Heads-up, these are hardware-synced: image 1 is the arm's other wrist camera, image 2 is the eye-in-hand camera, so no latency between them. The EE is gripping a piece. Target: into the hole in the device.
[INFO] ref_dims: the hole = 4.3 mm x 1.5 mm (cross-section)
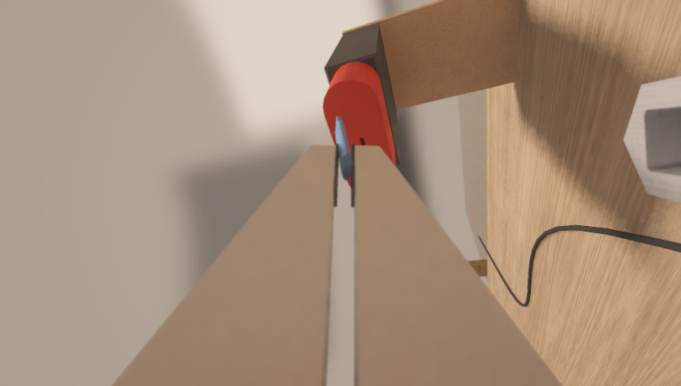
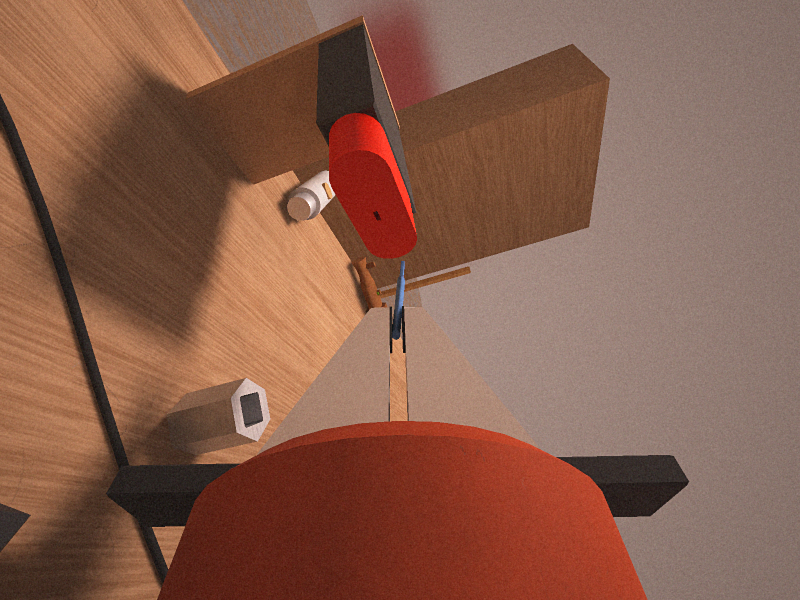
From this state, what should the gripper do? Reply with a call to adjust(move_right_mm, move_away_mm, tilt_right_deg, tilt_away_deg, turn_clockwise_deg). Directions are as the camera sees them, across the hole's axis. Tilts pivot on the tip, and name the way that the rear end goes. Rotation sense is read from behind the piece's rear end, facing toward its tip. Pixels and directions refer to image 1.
adjust(9.3, 11.6, -11, 5, -18)
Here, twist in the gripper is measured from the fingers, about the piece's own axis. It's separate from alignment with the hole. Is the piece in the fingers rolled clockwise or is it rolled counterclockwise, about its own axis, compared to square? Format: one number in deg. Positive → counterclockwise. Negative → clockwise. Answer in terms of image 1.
-1
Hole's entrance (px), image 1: (362, 143)
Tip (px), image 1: (338, 122)
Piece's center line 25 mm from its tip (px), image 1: (345, 161)
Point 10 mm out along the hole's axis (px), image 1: (360, 157)
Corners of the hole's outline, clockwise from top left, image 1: (359, 138), (363, 137), (366, 147), (362, 148)
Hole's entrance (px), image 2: (377, 216)
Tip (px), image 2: (402, 264)
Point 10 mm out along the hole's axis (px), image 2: (379, 236)
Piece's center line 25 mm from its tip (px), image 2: (396, 326)
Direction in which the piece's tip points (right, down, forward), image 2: [0.08, -0.85, 0.52]
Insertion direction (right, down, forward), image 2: [-0.12, -0.81, 0.58]
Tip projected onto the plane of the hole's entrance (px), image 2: (399, 241)
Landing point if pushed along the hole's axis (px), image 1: (342, 107)
